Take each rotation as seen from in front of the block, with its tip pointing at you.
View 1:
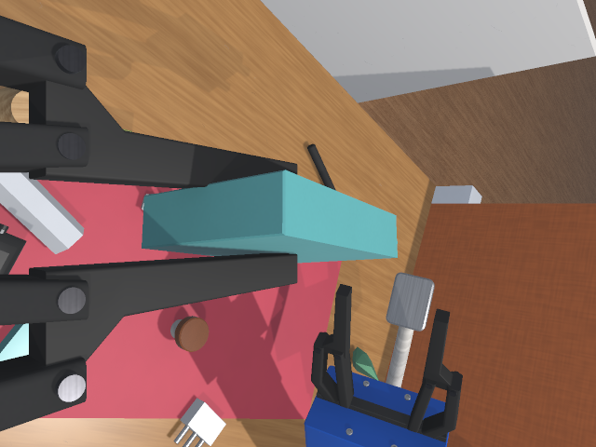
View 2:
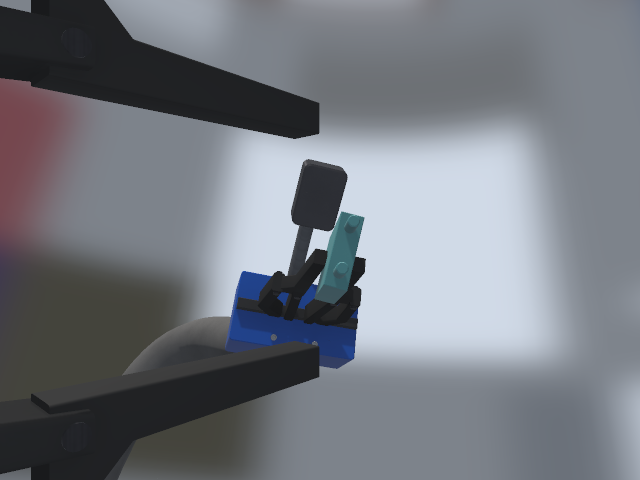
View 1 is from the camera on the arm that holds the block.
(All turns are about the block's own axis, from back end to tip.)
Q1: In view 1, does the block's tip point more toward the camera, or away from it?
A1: away
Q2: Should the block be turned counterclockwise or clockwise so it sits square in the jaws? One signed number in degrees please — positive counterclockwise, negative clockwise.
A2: 5
